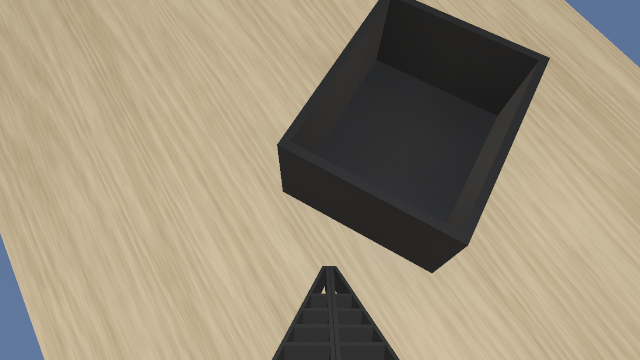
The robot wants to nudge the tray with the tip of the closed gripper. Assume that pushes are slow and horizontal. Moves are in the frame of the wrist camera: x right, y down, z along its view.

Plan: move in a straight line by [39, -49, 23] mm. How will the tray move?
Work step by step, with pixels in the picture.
The push goes from [329, 275] to [406, 165].
In the picture, it goes mostly up.
The center of mass is at [406, 134]. Projected to the push's height, it's at [404, 138].
The push's line passes right of the center of mass.
Pushing up, right of the center of mass, turns it counterclockwise.
Answer: It slides, and turns counterclockwise by about 10° (seen from above).

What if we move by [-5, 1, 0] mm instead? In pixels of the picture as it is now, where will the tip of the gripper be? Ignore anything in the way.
[317, 279]

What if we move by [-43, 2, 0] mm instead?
[230, 281]

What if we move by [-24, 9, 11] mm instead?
[275, 289]

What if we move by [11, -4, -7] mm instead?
[355, 270]
